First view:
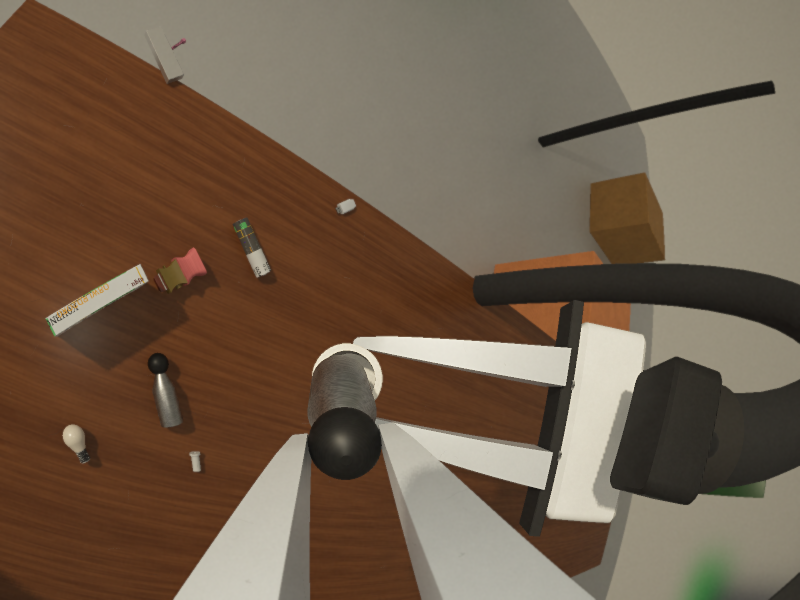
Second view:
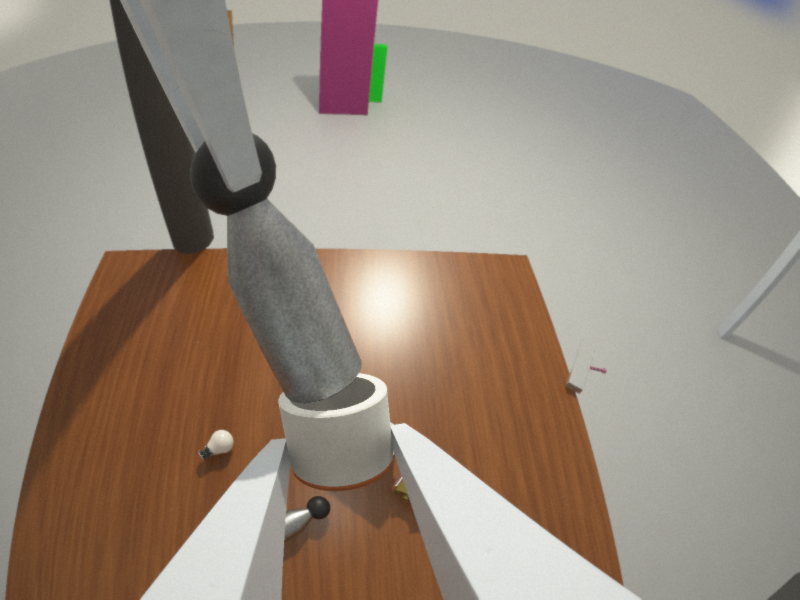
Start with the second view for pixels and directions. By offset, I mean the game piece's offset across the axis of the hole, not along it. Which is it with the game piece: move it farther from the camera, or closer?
Move it closer to the camera, 3 mm.
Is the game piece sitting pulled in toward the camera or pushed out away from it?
Pushed out away from the camera, 3 mm.
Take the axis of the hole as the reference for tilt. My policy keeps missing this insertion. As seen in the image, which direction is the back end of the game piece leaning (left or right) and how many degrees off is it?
Left, 16 degrees
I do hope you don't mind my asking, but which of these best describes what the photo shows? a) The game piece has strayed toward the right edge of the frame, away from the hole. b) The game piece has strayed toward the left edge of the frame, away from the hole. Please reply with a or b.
b
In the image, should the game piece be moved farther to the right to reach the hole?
Yes
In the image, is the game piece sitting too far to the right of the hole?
No
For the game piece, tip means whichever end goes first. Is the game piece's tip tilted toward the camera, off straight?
No.
